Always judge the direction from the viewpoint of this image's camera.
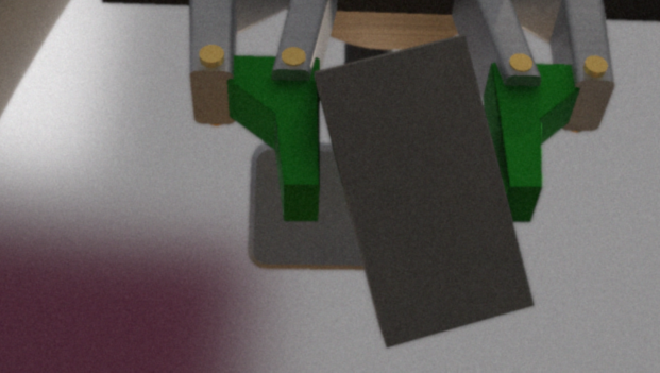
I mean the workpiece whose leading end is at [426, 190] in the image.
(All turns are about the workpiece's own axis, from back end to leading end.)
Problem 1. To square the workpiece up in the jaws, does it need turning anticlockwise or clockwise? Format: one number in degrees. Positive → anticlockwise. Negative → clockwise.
-16
